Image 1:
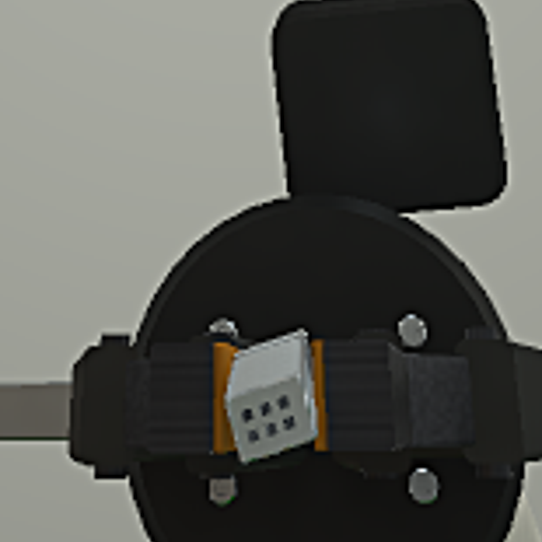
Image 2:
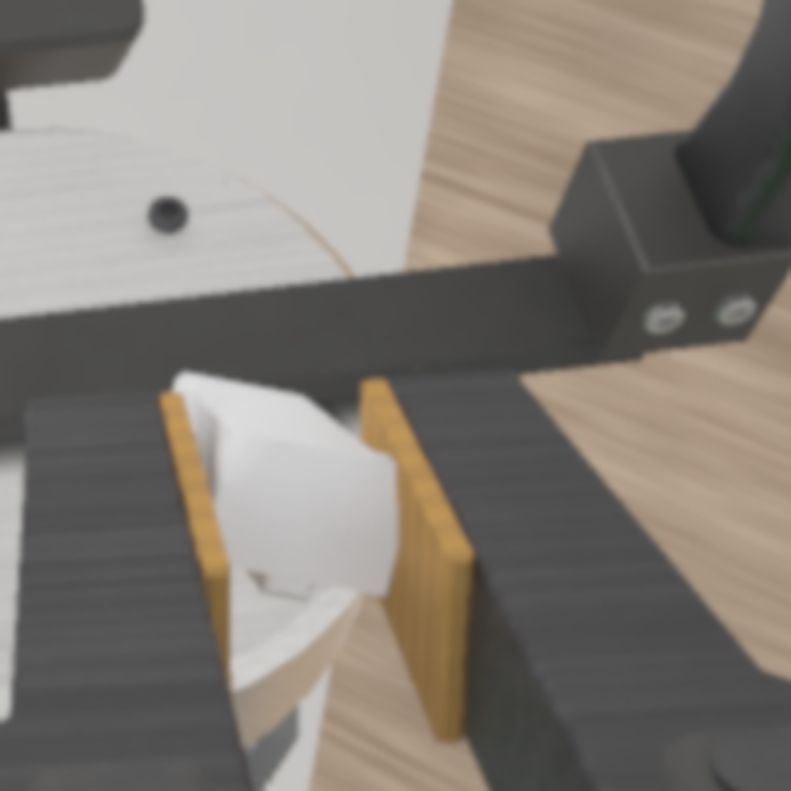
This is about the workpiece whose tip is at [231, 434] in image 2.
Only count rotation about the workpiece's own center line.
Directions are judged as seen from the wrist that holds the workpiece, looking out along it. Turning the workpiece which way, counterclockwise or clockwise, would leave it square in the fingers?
Counterclockwise
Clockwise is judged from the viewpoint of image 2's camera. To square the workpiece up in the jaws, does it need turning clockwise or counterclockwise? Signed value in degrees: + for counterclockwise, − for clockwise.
+15.7
